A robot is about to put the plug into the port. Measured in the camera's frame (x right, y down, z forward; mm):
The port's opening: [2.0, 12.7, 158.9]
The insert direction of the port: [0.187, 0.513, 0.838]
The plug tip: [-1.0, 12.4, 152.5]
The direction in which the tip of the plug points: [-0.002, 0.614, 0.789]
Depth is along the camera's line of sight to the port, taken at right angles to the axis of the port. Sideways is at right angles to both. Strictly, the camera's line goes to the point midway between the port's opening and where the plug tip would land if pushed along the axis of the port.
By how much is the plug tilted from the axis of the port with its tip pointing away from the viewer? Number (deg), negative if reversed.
-2
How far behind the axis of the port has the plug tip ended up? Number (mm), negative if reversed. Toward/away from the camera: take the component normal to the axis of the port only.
-2.3
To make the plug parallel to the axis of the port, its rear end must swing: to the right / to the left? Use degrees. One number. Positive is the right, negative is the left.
-12
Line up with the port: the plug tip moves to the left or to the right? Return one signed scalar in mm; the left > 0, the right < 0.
-2.8
